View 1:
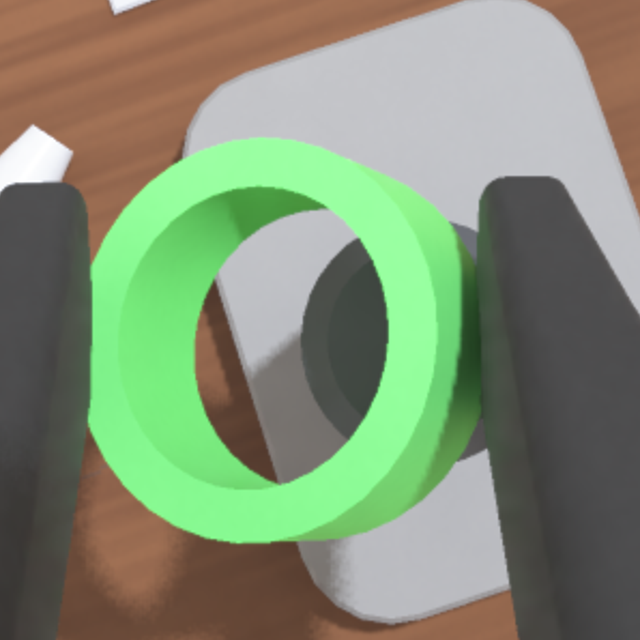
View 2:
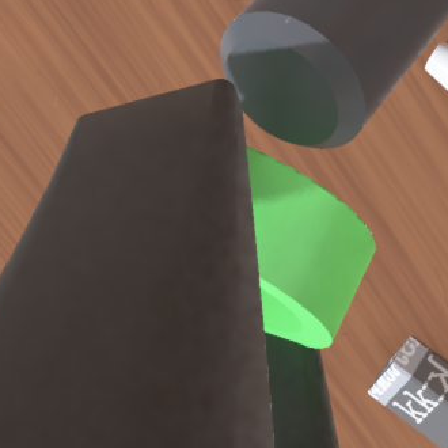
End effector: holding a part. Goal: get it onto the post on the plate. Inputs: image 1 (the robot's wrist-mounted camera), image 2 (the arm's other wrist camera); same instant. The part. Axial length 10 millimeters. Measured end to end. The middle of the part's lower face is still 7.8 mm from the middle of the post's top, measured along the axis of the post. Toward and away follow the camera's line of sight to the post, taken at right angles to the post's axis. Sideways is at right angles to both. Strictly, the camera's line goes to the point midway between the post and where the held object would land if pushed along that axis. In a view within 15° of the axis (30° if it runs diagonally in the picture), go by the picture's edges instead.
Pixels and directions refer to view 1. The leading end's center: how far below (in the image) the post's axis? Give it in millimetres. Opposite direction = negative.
0.5
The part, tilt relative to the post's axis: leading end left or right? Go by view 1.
right
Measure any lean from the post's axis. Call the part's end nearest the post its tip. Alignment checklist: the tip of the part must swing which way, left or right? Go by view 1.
left
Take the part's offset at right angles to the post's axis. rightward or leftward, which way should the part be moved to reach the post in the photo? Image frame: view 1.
rightward
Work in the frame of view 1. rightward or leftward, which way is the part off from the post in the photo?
leftward
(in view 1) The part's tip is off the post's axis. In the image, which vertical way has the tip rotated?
Down
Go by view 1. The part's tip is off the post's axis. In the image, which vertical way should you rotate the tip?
Up
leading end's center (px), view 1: [317, 347]
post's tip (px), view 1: [422, 340]
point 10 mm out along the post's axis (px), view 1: [423, 339]
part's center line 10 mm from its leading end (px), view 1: [252, 335]
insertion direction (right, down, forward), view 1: [0.04, 0.18, 0.98]
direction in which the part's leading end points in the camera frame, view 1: [0.39, 0.24, 0.89]
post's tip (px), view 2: [280, 93]
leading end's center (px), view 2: [264, 195]
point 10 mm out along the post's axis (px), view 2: [227, 153]
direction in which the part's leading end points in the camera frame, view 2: [0.45, -0.82, 0.36]
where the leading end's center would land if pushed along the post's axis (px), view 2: [303, 147]
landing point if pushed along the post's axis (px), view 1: [323, 348]
